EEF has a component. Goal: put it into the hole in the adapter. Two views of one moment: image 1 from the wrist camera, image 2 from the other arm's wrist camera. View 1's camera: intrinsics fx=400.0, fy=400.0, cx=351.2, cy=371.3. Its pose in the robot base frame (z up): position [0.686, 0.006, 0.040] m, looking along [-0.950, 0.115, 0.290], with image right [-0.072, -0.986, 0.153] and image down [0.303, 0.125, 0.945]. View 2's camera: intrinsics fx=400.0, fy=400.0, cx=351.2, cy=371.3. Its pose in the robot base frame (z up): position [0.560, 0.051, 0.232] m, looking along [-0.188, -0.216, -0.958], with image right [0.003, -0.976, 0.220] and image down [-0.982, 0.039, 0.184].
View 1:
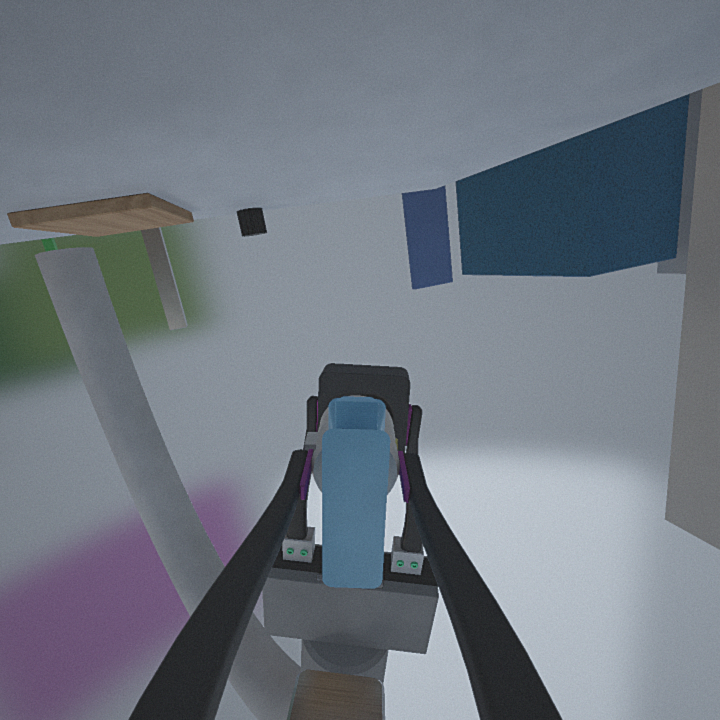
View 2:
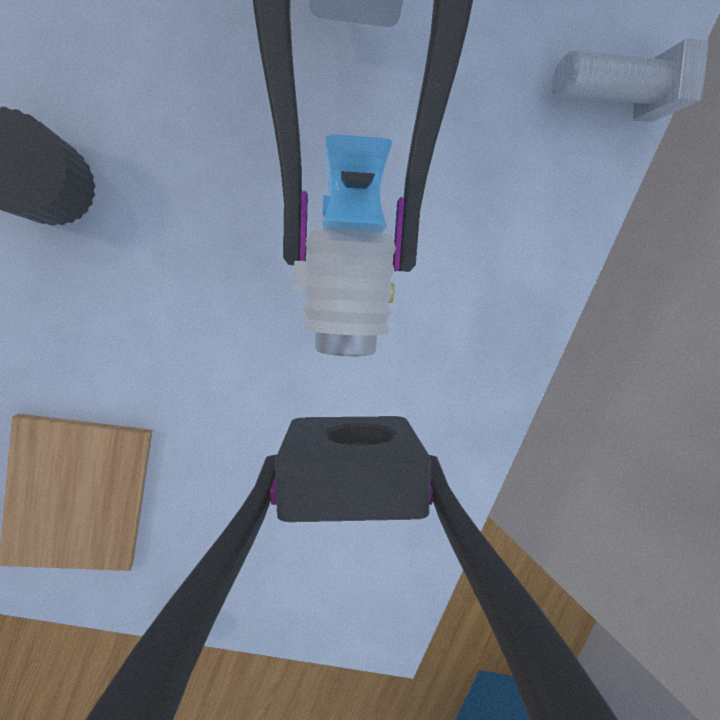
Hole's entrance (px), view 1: (369, 416)
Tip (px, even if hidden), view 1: (356, 421)
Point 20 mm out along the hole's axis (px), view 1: (367, 435)
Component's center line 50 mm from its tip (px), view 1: (354, 500)
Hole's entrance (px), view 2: (360, 433)
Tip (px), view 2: (345, 351)
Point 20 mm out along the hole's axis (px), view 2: (360, 370)
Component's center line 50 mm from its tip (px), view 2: (353, 188)
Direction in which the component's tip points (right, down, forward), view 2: [-0.05, 0.98, 0.19]
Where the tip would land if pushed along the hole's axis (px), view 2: (346, 426)
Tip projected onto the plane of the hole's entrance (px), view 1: (360, 400)
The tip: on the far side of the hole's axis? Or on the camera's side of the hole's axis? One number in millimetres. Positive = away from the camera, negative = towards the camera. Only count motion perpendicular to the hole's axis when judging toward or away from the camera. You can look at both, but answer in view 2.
+7.6
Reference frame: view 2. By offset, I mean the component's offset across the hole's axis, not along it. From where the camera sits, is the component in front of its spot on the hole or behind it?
behind
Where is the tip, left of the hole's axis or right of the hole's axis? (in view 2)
Left
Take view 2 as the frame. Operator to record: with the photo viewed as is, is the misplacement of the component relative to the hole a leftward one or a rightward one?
Leftward
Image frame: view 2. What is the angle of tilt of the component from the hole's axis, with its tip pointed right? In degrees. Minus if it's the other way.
-3
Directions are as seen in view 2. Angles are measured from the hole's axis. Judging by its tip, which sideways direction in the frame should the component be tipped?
Right
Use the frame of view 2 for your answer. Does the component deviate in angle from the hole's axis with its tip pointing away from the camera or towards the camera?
Away
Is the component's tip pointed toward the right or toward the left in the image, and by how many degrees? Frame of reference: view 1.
Toward the left, 3°
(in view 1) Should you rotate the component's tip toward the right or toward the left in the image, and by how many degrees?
Toward the right, 3°
